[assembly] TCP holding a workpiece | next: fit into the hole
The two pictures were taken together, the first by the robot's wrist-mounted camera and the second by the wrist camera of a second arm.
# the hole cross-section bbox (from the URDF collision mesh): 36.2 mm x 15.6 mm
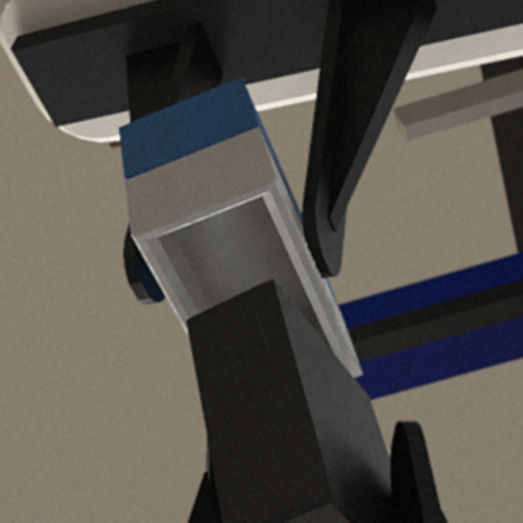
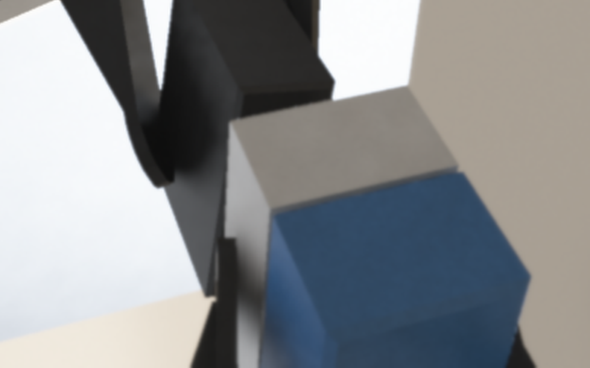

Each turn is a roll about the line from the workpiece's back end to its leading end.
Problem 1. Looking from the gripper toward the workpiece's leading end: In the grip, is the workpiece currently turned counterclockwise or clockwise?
Counterclockwise
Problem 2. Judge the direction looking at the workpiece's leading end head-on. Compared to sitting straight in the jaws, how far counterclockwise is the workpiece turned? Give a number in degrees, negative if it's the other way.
-30.9
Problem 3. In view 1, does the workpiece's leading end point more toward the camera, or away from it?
Away
